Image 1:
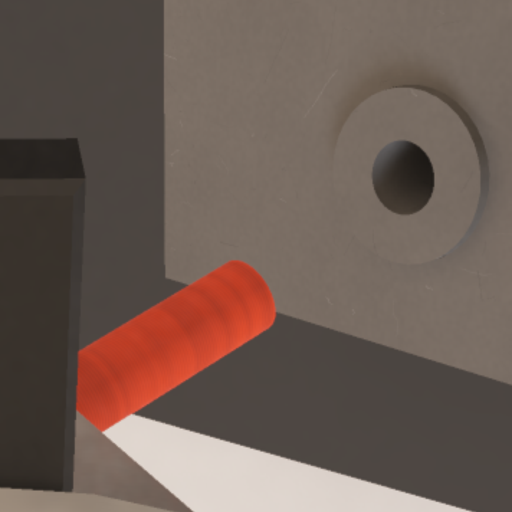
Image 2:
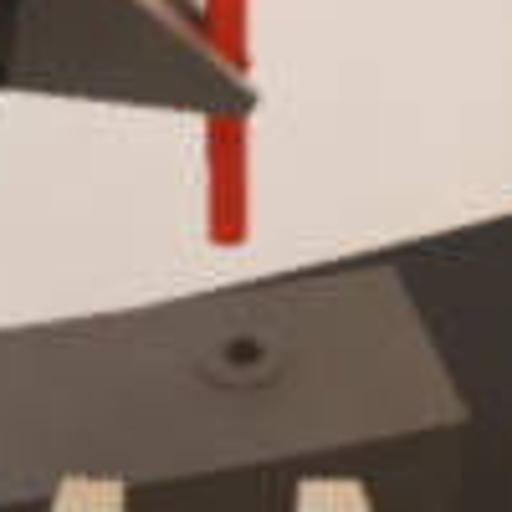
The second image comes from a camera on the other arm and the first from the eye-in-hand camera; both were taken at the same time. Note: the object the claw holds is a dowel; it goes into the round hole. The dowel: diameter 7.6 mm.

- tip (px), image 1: [247, 295]
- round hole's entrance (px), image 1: [402, 178]
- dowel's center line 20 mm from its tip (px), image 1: [87, 393]
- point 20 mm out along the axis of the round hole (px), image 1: [271, 220]
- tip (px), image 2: [227, 238]
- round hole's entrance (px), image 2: [242, 352]
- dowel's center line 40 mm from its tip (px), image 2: [226, 30]
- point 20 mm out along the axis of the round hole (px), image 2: [240, 275]
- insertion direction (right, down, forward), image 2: [0.03, 0.84, 0.55]
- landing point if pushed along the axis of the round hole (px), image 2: [231, 331]
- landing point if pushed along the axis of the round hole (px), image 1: [405, 237]
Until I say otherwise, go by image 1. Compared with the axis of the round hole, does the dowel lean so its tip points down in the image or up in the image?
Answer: up
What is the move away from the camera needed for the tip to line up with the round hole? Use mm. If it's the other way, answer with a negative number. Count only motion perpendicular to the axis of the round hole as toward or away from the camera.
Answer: -1.9
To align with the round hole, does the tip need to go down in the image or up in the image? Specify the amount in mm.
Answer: up, 6.1 mm
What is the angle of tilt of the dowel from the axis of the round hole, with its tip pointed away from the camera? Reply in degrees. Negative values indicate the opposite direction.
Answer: -10
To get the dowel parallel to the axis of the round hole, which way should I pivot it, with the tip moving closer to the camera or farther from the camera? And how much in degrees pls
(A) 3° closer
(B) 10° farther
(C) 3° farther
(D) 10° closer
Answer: B
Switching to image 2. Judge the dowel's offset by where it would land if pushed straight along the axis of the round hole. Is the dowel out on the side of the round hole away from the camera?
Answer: Yes
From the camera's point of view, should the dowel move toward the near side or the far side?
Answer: Toward the near side.
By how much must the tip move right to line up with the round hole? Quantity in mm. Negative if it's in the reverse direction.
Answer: 2.1
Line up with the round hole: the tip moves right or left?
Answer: right
